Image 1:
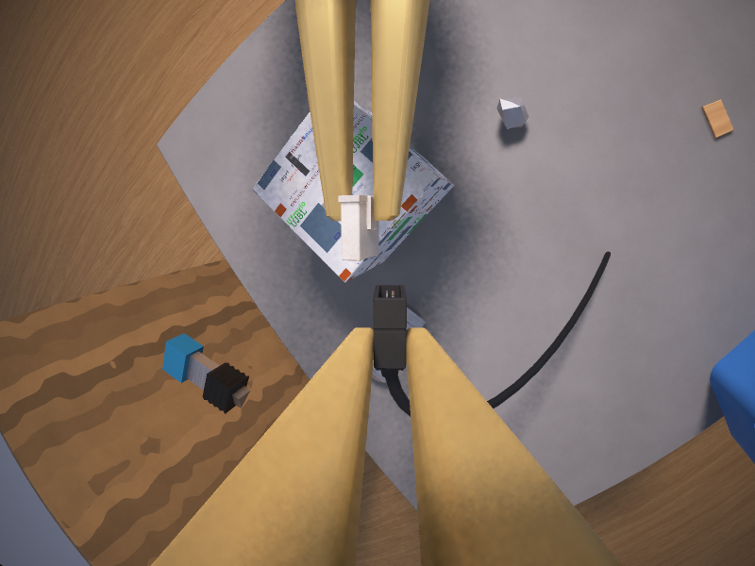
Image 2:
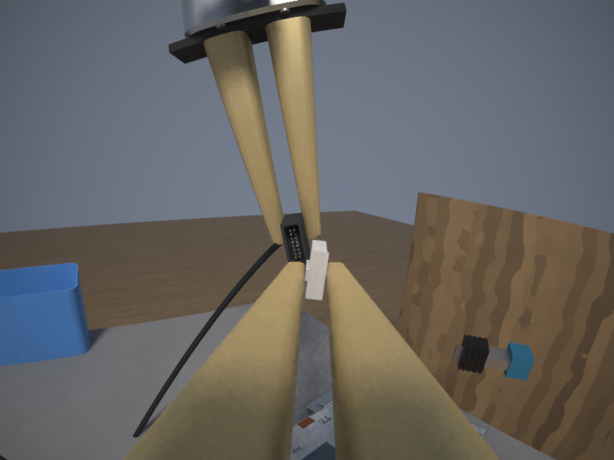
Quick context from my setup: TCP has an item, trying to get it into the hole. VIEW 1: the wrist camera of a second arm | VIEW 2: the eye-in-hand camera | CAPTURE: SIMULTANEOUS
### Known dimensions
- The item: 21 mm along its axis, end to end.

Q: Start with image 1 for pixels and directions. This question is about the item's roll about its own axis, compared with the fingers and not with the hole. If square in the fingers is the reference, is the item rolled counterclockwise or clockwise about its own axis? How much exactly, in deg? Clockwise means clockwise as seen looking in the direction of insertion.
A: 7° clockwise
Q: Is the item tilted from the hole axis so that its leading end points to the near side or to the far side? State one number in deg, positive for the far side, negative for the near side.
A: 0
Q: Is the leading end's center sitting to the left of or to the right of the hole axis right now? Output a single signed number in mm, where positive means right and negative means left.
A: -9.6
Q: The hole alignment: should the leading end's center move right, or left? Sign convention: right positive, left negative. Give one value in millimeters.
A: 9.6
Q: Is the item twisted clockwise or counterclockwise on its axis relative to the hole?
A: clockwise
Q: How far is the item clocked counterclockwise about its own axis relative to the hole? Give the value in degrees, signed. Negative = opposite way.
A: -18
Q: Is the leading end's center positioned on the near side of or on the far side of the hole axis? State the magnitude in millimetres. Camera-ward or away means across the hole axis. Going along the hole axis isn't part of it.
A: 6.5 mm to the far side
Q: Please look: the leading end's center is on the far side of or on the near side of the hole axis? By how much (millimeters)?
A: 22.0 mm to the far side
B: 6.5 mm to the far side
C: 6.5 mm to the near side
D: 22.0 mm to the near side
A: B
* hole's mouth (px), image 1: [389, 291]
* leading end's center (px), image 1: [361, 257]
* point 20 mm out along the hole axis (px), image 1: [389, 230]
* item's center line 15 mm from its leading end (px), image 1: [360, 213]
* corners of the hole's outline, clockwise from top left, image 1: [379, 285], [400, 285], [401, 297], [378, 297]
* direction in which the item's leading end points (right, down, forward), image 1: [0.01, 0.98, 0.18]
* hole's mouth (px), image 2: [294, 244]
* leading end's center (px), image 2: [316, 260]
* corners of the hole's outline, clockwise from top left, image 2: [283, 226], [298, 224], [305, 262], [291, 264]
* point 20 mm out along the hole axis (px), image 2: [291, 257]
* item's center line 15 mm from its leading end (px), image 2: [316, 271]
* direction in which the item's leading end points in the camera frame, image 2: [0.02, -0.23, 0.97]
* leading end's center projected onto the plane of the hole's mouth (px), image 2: [316, 253]
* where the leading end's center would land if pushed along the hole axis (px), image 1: [361, 287]
